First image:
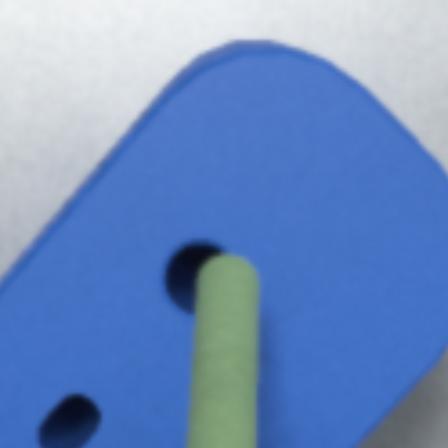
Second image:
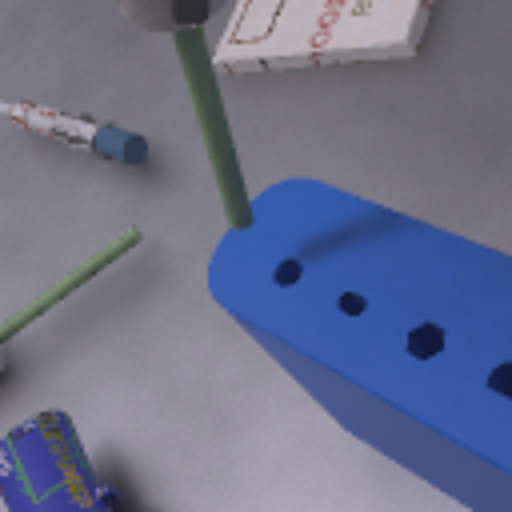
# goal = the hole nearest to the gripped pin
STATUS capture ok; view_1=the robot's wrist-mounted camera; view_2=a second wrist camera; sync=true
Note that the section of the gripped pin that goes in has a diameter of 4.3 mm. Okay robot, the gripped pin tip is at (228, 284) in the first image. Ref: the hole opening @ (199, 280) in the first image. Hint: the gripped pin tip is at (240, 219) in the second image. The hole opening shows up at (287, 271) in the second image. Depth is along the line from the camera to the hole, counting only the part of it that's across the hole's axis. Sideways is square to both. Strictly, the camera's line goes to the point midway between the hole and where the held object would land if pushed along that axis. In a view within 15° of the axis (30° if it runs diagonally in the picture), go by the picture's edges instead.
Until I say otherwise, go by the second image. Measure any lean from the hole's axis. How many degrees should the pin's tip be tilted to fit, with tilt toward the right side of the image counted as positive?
16°

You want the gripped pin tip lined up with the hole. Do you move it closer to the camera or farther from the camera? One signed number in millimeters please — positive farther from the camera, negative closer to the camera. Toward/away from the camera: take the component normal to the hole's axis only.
-2

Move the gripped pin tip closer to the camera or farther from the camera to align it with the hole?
Closer

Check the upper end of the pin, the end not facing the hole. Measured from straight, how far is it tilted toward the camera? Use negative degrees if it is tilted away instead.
12°

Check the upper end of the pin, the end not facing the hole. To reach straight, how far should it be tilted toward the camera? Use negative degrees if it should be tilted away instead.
-12°

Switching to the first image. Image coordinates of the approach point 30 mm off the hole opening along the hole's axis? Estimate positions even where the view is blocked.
(198, 334)

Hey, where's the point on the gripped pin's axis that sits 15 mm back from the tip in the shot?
(223, 392)

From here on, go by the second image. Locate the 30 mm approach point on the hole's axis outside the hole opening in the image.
(193, 168)

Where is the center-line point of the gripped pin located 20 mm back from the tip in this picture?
(218, 139)

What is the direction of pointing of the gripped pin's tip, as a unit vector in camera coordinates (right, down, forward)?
[0.26, 0.68, 0.69]

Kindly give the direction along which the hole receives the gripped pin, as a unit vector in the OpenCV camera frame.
[0.57, 0.61, 0.54]

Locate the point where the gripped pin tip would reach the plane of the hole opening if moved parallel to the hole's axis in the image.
(281, 264)

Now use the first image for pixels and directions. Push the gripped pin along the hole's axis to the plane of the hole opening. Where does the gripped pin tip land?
(226, 263)
